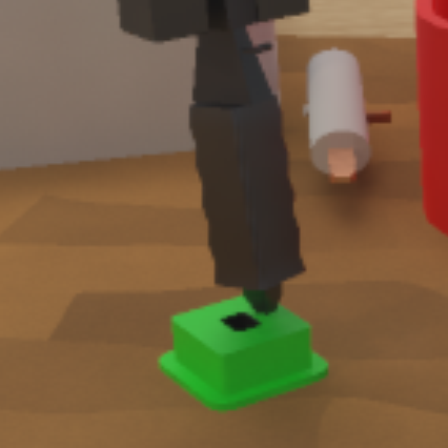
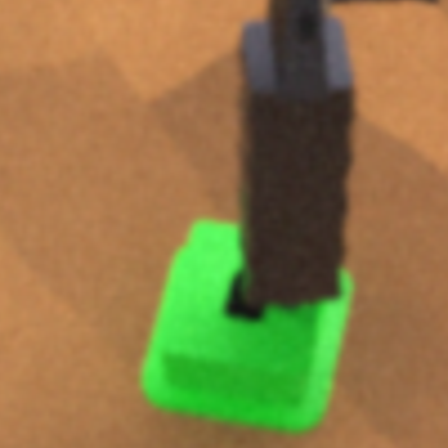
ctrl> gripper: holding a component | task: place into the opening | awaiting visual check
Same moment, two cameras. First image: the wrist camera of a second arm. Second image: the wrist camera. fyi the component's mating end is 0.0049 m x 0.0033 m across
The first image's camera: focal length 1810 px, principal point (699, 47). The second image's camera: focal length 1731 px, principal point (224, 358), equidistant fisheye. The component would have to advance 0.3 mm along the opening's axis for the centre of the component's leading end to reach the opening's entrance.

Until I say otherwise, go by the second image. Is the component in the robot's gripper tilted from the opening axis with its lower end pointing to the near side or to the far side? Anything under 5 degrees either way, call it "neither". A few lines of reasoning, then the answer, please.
Lower end at (288, 301)
30 mm back along its center line: (297, 49)
If it were straight, that would be at (295, 86)
The difference has a component of 40.1 px to the far side
At about 9.6 px/mm, that's 40.1 / 9.6 = 4.2 mm
Its rear end leans asin(4.2 / 30) = 8° that way, so its lower end points to the near side
Answer: near side

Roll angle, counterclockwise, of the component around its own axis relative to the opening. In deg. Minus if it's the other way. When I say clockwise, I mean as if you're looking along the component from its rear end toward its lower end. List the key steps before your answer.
Across its lower end, its midline runs from (279, 302) to (297, 301)
Matched to the opening, that would run from (279, 300) to (297, 302)
So it's rolled about 17° counterclockwise
Answer: +17
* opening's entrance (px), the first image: (240, 321)
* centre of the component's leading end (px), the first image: (266, 312)
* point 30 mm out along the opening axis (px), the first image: (224, 109)
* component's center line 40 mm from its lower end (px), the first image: (220, 22)
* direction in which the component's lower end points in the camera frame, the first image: [0.10, 0.97, 0.20]
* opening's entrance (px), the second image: (248, 295)
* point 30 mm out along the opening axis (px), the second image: (247, 81)
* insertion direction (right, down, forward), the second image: [0.01, 0.52, 0.85]
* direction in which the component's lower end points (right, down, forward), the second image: [0.00, 0.64, 0.77]
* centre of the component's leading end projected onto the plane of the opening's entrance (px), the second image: (288, 303)
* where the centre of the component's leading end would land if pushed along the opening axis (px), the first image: (266, 314)

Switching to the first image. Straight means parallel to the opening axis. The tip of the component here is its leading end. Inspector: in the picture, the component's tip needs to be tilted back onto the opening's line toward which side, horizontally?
Left

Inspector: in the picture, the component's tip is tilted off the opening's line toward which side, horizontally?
Right
